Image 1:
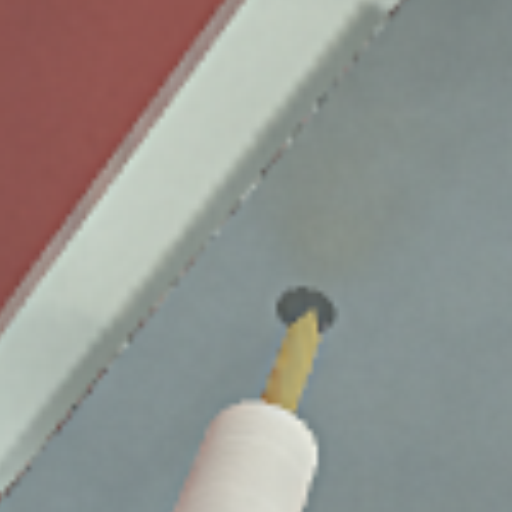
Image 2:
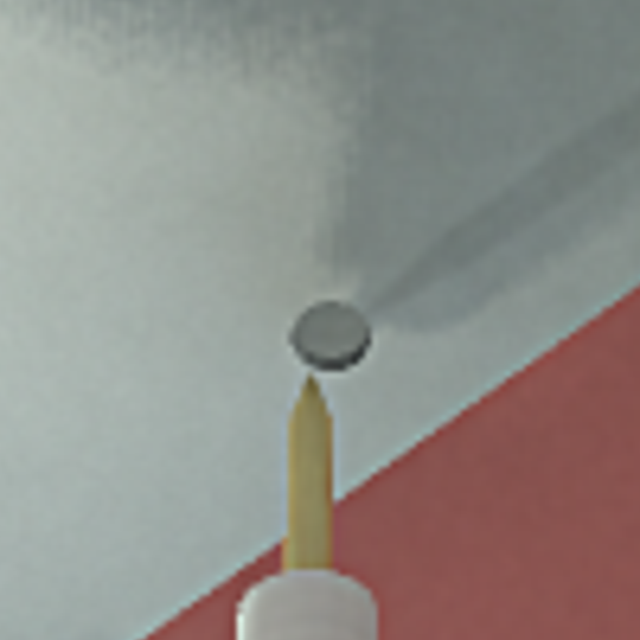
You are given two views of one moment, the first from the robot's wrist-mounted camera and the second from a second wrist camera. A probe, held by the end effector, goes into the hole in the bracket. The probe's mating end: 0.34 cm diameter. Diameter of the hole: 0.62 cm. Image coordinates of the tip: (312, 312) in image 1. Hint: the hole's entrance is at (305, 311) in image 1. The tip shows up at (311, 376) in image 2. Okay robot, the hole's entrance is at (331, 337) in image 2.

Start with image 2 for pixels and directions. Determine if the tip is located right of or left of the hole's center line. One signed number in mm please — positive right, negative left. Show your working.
Tip at (311, 376), hole at (331, 337)
Gap along the axis ≈ 2.6 mm
Pushed straight in, it lands at (311, 356)
Its miss has a component of 18.9 px left
Scale that way ≈ 12.77 px/mm
Offset = 18.9 / 12.77 = 1.5 mm
Final answer: -1.5

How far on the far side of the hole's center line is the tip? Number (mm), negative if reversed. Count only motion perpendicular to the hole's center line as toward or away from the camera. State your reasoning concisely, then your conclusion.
Image 2: tip at (311, 376), hole at (331, 337)
Image 1: tip at (312, 312), hole at (305, 311)
Let g be the gap along the axis, d the offset away from image 2's camera, and s the offset to the right in image 2
s ≈ -1.5 mm
In image 2 it looks 2.8 mm out along the axis: 0.55 g + 0.83 d + 0.01 s = 2.8
In image 1 it looks -0.1 mm out along the axis: 0.61 g - 0.72 d + 0.34 s = -0.1
Solving: g = 2.6 mm, d = 1.7 mm
Final answer: 1.7

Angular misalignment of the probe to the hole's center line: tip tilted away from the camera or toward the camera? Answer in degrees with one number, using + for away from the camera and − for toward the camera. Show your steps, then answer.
If it were straight, the probe would be seen about 34° from end-on
It's seen about 41° from end-on
Its rear end leans 41 - 34 = 7° away from the camera, so its tip points toward the camera
Final answer: -7

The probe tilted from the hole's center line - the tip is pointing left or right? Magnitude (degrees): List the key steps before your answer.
Tip at (311, 376)
20 mm back along its center line: (308, 567)
If it were straight, that would be at (305, 542)
The difference has a component of 4.1 px right
At about 13.79 px/mm, that's 4.1 / 13.79 = 0.3 mm
Its rear end leans asin(0.3 / 20) = 1° that way, so its tip points left
Final answer: left, 1 degree
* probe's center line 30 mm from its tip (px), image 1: (250, 481)
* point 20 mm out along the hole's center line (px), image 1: (276, 435)
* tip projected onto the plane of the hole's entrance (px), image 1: (315, 297)

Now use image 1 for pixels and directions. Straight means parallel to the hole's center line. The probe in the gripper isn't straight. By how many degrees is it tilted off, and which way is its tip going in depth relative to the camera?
6°, tip away from the camera

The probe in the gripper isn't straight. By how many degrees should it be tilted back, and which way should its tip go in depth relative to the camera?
6°, tip toward the camera

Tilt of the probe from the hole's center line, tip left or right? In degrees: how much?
right, 4 degrees

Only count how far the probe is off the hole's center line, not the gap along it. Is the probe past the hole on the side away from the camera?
No
